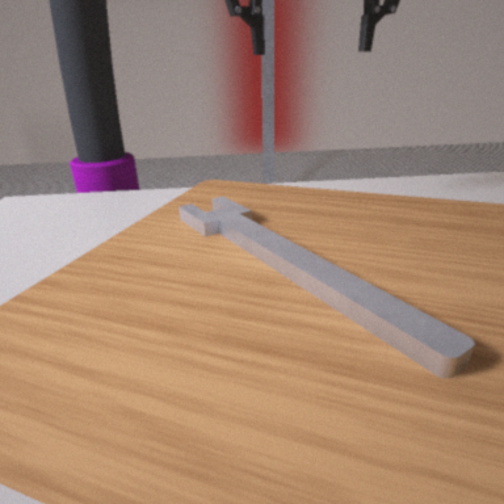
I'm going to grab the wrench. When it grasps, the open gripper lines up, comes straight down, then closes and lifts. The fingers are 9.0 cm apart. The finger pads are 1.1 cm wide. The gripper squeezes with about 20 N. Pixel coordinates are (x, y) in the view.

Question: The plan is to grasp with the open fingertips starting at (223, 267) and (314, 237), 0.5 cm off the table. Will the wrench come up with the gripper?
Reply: Yes.
